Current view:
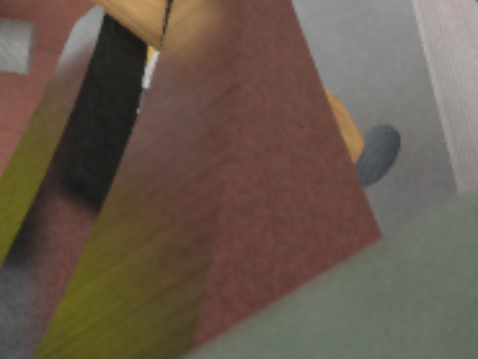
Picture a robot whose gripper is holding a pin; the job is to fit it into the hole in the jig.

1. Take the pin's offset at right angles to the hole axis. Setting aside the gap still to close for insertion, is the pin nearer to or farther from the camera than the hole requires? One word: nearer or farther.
nearer

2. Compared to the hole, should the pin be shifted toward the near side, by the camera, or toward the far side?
Toward the far side, 3.5 mm.

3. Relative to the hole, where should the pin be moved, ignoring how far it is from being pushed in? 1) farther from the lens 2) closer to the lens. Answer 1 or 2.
1

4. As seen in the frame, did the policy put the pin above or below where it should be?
Below

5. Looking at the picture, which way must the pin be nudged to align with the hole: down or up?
Up

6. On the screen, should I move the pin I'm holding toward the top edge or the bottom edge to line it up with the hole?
top
